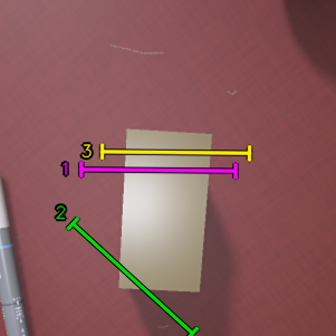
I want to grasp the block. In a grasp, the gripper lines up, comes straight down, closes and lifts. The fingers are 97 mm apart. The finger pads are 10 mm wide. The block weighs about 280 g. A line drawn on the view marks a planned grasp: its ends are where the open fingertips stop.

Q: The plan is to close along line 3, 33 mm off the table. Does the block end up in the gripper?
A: Yes
